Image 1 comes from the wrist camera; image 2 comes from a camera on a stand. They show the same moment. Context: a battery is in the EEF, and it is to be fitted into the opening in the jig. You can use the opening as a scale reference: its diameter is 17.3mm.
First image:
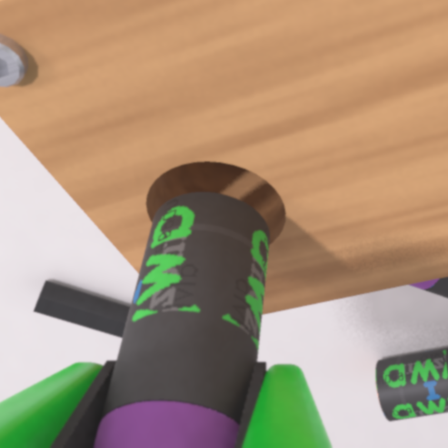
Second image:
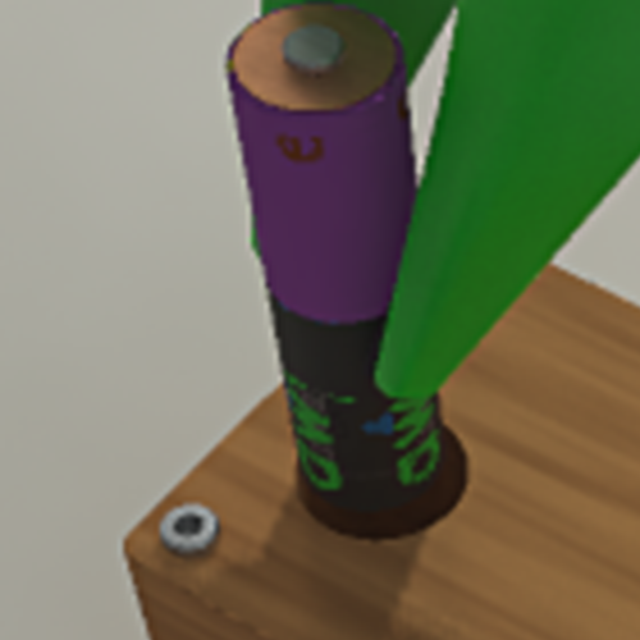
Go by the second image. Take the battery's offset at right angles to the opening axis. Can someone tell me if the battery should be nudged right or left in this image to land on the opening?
It should be nudged right.
